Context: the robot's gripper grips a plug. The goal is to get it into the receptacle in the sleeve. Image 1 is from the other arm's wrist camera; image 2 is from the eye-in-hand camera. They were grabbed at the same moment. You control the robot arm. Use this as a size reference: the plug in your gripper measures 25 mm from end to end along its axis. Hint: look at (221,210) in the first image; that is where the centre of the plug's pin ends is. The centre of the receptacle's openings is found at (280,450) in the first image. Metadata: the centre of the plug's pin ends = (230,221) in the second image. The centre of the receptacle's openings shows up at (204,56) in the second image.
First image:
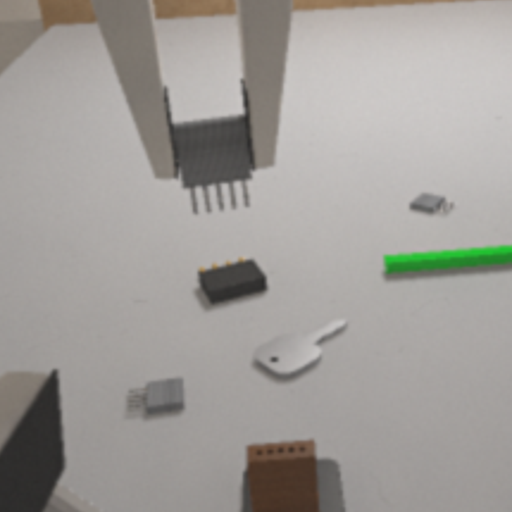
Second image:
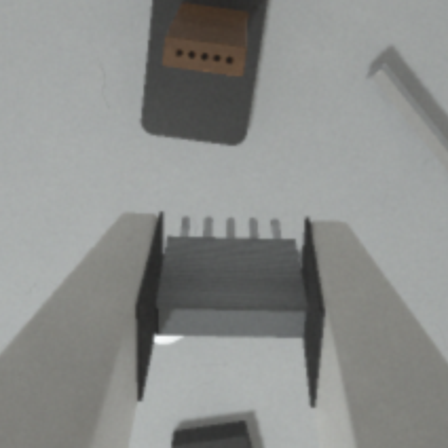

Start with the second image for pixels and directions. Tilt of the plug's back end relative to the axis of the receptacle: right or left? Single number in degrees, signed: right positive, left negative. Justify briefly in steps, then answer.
Leading end at (230,221)
20 mm back along its center line: (231,297)
If it were straight, that would be at (226,297)
The difference has a component of 4.8 px right
At about 7.69 px/mm, that's 4.8 / 7.69 = 0.6 mm
Its back end leans asin(0.6 / 20) = 2° that way, so its leading end points left
Answer: +2
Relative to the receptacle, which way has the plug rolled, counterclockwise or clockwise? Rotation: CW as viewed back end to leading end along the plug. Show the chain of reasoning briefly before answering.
Across its leading end, its midline runs from (182,219) to (279,222)
Matched to the receptacle, that would run from (182,215) to (278,226)
So it's rolled about 6° counterclockwise
Answer: counterclockwise
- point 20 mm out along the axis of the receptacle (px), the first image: (276,402)
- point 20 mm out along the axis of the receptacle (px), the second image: (199,78)
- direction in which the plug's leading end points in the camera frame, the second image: [-0.03, -0.36, 0.93]
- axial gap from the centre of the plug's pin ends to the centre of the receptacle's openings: 86.9 mm
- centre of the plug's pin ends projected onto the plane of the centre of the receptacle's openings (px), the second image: (239,66)
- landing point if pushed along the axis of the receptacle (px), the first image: (250,450)
